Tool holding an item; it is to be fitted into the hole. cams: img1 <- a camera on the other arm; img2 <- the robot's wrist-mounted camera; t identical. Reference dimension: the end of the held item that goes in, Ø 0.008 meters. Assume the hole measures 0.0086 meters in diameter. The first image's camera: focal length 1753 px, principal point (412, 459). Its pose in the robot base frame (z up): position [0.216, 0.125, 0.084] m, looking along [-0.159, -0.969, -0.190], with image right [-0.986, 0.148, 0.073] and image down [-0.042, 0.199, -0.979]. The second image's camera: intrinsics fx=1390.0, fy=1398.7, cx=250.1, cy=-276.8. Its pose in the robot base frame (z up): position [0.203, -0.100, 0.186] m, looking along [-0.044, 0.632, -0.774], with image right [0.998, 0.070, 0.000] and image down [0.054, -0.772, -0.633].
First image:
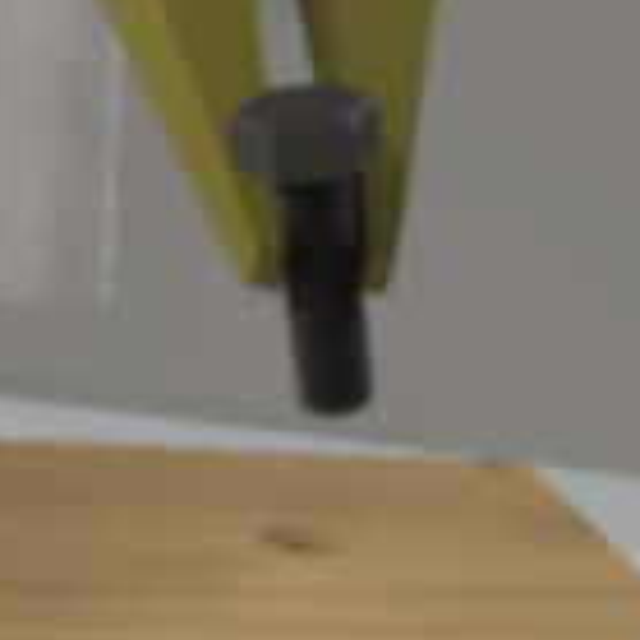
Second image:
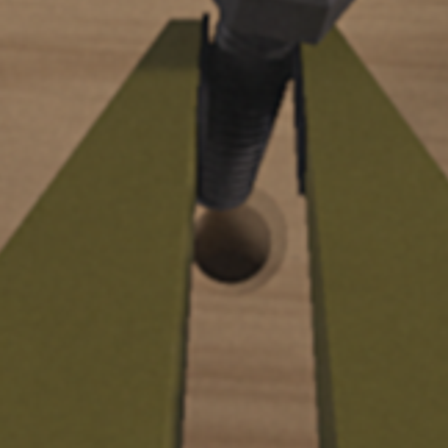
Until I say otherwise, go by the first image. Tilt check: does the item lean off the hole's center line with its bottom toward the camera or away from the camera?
Away
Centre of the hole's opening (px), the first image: (313, 539)
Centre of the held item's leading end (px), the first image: (336, 399)
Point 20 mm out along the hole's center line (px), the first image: (325, 346)
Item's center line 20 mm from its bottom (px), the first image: (315, 215)
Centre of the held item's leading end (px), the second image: (214, 177)
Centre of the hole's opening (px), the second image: (230, 236)
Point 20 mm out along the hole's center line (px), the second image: (228, 160)
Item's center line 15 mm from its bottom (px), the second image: (247, 70)
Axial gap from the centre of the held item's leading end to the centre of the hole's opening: 14.7 mm
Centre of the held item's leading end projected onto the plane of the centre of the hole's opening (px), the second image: (216, 232)
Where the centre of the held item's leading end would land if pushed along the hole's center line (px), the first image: (327, 540)
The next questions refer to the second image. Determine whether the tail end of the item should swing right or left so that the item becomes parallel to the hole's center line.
Left
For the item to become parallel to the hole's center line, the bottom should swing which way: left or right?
Right
